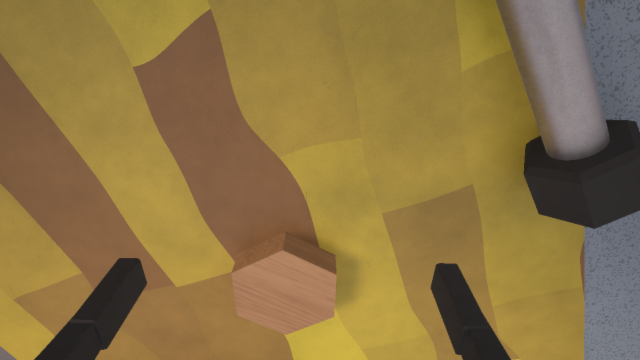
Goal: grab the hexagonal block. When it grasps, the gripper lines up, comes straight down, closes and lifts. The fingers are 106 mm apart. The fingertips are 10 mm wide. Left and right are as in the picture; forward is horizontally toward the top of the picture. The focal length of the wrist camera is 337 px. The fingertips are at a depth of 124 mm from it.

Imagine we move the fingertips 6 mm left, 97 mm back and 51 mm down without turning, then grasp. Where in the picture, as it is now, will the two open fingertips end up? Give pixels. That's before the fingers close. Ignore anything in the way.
(209, 330) and (376, 332)

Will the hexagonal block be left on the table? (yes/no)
yes

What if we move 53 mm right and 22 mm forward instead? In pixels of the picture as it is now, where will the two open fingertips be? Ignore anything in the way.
(286, 220) and (601, 226)

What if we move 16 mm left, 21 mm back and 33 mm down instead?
(153, 255) and (372, 259)

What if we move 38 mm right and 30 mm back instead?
(255, 327) and (514, 331)

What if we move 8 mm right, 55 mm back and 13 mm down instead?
(202, 337) and (423, 341)

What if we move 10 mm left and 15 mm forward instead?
(105, 237) and (410, 243)

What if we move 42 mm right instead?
(257, 271) and (545, 276)

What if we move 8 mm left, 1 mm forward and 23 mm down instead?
(149, 229) and (397, 234)

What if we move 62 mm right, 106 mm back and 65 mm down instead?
(316, 320) and (470, 322)
